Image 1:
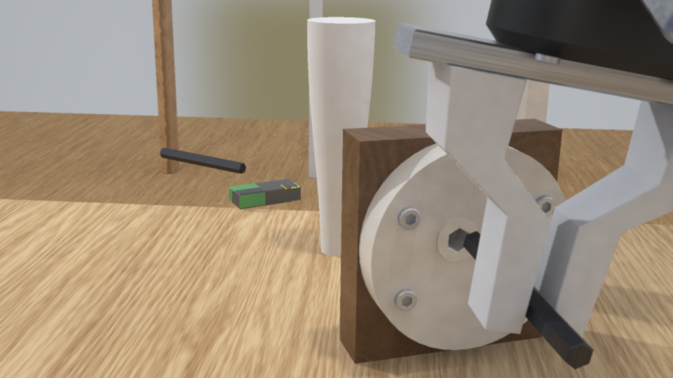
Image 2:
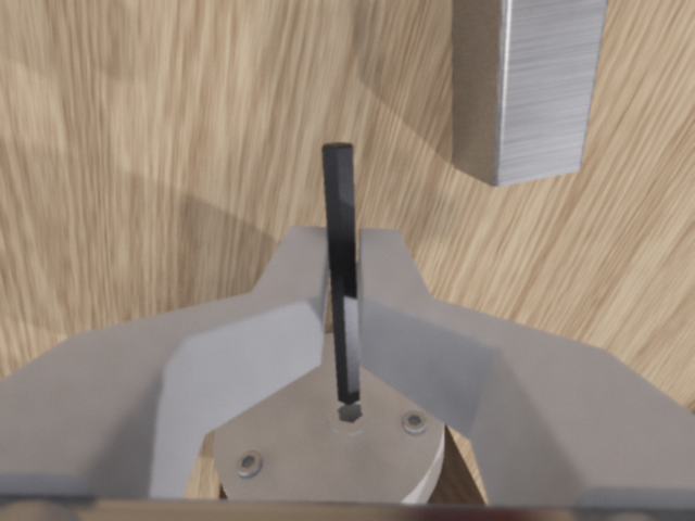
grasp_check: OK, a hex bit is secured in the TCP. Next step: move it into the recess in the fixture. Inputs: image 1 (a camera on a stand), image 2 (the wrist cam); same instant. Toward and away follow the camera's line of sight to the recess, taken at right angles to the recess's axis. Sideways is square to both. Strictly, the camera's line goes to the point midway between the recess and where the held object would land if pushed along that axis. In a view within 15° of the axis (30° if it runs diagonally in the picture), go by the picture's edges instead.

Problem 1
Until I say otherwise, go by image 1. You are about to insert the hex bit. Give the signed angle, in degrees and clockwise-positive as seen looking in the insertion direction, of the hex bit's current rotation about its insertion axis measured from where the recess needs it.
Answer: +10°

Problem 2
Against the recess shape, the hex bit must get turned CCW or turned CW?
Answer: CCW

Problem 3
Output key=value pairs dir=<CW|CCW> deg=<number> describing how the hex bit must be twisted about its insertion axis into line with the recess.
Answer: dir=CCW deg=10

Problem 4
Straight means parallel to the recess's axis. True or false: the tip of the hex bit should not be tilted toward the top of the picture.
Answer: True

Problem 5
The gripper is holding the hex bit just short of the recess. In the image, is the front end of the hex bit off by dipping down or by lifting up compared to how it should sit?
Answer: up

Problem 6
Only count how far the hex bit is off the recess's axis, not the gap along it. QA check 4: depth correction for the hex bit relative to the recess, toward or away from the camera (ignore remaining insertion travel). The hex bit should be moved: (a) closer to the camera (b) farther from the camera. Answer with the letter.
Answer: b

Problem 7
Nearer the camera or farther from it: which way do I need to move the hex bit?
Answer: Farther from it.

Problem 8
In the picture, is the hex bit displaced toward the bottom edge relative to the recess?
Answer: No

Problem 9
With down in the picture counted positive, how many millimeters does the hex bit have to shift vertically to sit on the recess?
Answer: 2 mm

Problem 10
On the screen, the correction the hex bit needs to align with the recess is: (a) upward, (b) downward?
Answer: (b) downward

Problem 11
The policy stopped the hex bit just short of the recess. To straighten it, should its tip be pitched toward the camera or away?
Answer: Its tip should be pitched toward the camera.

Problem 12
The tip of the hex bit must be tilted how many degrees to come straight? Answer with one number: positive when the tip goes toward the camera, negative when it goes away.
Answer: +4°
